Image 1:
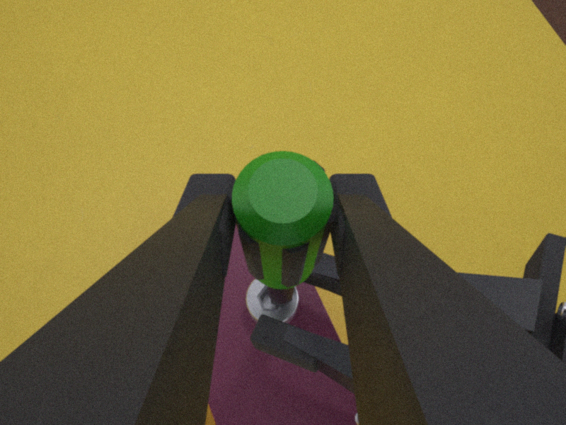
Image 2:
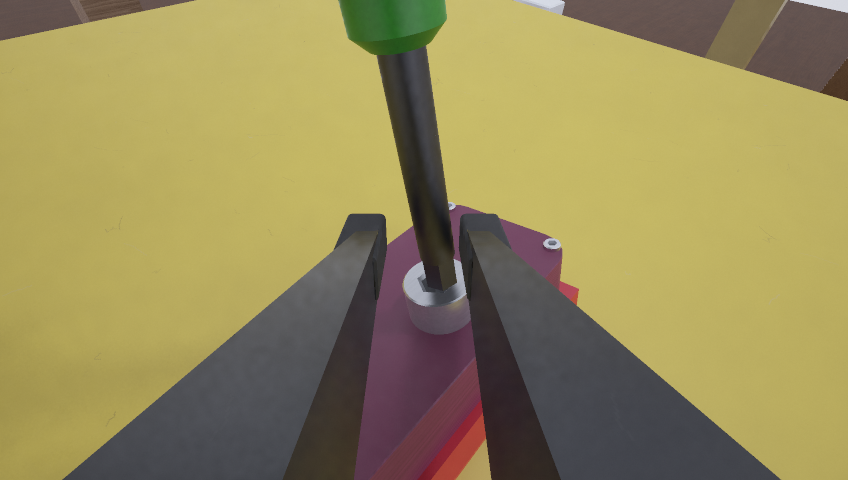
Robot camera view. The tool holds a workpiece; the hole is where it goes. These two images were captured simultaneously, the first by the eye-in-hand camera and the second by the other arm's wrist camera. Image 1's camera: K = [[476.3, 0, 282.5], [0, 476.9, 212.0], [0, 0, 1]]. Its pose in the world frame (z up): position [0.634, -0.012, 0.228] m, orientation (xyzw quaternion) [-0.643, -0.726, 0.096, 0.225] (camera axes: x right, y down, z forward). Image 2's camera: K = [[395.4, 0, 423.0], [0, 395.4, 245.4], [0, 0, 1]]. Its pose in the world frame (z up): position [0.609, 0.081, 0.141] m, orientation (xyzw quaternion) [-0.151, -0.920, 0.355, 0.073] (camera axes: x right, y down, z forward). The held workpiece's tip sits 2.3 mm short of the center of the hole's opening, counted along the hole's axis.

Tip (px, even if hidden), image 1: (280, 295)
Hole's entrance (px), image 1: (272, 297)
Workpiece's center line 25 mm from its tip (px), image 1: (280, 283)
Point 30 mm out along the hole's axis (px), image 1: (269, 281)
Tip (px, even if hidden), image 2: (442, 280)
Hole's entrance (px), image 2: (437, 279)
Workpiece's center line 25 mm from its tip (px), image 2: (429, 206)
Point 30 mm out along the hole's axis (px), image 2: (422, 190)
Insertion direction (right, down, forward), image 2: [0.14, 0.77, 0.62]
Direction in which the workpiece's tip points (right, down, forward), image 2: [0.15, 0.76, 0.63]
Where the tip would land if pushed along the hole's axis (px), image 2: (443, 286)
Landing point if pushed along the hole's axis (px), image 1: (280, 297)
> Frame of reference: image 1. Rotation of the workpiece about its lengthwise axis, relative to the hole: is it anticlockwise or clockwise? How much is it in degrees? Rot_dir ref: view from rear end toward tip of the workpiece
16° clockwise
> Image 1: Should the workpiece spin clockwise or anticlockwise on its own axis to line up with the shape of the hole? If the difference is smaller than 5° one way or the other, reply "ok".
Anticlockwise
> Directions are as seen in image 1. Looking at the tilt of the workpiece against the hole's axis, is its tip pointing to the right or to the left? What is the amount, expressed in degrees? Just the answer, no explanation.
1° left
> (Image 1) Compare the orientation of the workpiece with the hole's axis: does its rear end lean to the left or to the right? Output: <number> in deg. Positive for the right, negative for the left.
1
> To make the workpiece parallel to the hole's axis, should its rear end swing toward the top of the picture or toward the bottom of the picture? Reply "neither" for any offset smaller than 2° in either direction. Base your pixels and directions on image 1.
neither
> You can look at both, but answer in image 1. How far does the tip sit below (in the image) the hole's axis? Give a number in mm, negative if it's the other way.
-0.3
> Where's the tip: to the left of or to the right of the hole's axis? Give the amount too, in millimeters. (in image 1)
3.4 mm right
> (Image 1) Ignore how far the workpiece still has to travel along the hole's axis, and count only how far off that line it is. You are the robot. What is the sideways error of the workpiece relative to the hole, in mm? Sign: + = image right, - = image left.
+3.4 mm
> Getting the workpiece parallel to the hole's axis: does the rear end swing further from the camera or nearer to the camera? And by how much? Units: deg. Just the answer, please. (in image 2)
1° further
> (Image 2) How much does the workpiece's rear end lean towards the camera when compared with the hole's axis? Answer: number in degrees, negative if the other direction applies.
1
